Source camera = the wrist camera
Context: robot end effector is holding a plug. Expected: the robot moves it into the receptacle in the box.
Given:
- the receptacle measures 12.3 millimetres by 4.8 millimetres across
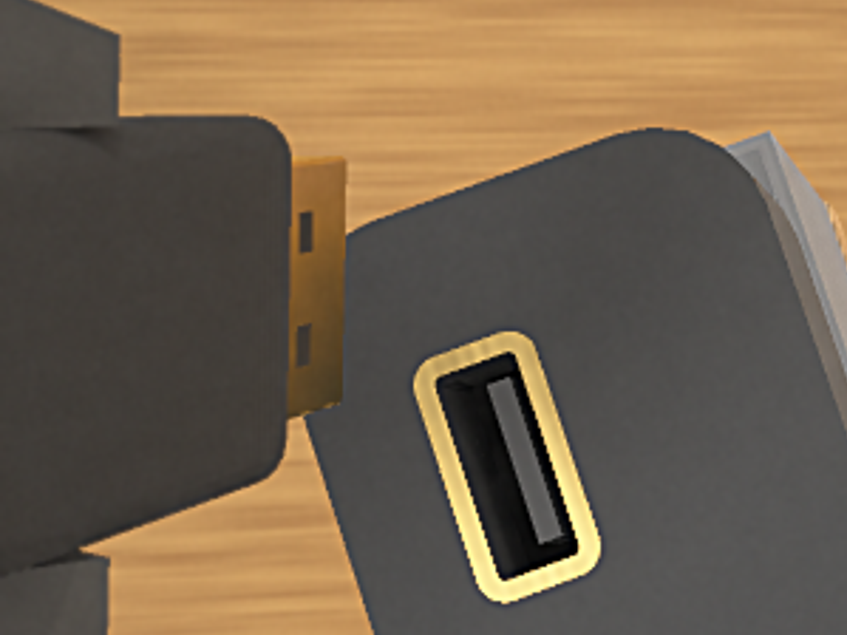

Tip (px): (300, 279)

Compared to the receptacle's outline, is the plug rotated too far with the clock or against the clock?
with

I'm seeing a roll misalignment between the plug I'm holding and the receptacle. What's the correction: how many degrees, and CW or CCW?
21° CCW

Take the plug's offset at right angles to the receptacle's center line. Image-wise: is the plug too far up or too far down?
Too far up

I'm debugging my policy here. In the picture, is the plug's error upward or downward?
Upward

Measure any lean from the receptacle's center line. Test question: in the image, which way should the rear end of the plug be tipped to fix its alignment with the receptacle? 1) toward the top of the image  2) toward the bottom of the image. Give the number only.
1

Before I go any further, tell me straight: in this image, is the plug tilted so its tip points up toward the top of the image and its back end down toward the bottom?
Yes
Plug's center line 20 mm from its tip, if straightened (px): (191, 246)

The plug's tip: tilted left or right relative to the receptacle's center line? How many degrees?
7° right

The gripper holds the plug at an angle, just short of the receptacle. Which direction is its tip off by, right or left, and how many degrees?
Right, 7 degrees
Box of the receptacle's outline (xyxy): [432, 349, 582, 583]
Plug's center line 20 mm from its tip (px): (131, 314)

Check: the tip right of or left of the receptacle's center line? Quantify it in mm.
5.4 mm left

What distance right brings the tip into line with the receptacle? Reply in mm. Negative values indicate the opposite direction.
5.4
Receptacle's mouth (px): (507, 465)
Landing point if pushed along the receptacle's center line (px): (418, 314)
